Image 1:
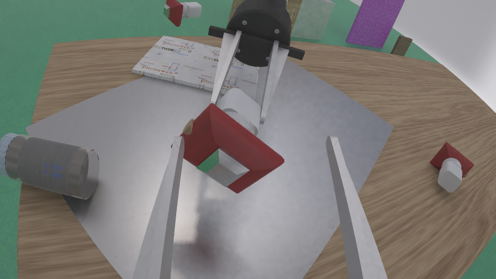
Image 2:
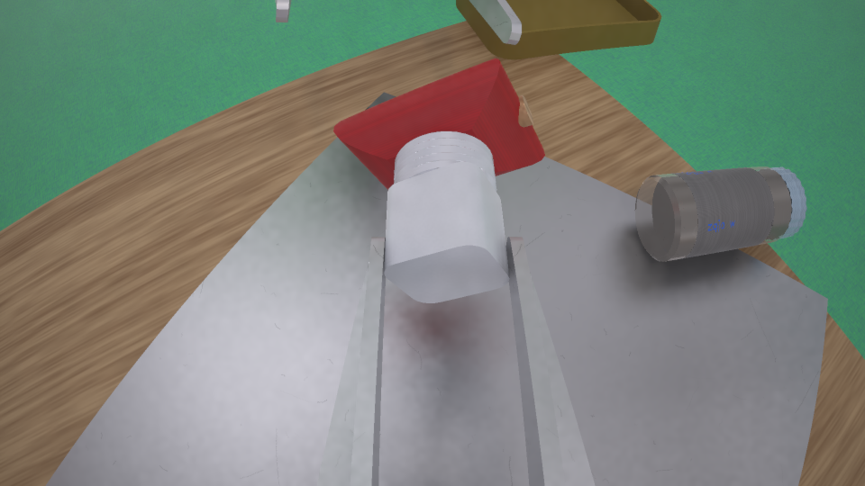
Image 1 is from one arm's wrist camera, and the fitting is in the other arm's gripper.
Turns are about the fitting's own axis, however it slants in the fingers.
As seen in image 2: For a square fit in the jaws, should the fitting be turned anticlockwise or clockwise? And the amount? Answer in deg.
Clockwise, 28°
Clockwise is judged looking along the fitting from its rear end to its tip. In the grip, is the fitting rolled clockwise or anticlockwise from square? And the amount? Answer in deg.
Anticlockwise, 28°
